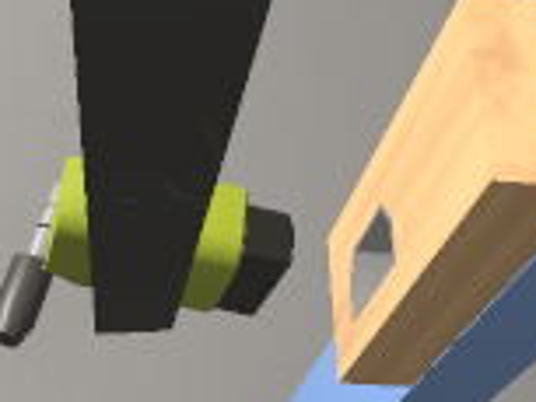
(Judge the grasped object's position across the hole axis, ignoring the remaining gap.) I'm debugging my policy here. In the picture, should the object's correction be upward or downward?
Upward
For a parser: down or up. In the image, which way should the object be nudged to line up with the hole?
up
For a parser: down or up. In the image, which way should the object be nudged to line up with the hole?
up
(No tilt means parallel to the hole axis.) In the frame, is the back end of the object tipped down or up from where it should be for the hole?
up
